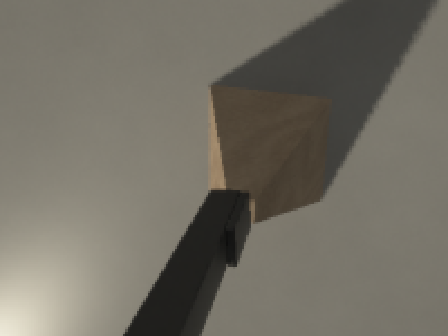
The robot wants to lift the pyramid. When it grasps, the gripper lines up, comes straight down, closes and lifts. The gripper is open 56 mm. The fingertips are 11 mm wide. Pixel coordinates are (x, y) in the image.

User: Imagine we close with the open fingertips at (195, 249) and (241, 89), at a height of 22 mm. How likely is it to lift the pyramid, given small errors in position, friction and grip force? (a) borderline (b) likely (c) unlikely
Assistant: a
